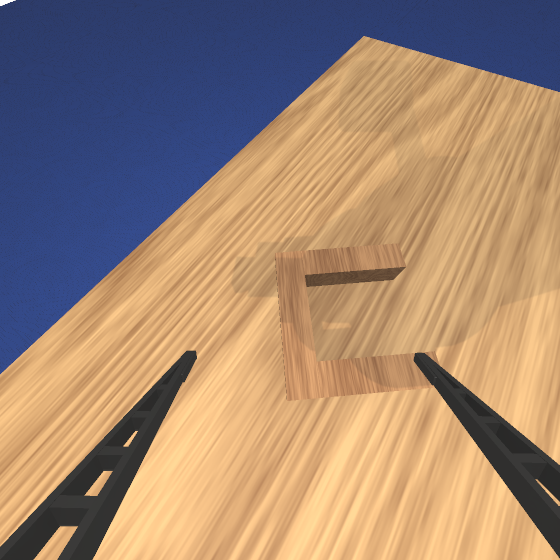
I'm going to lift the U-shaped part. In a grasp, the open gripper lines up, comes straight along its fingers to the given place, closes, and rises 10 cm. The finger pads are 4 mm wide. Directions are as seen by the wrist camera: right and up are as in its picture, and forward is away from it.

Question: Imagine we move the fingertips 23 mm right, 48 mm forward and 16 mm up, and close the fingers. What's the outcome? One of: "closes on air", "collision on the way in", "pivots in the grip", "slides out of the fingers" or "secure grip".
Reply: secure grip

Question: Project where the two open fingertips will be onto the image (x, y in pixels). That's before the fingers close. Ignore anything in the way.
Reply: [254, 309] and [408, 310]
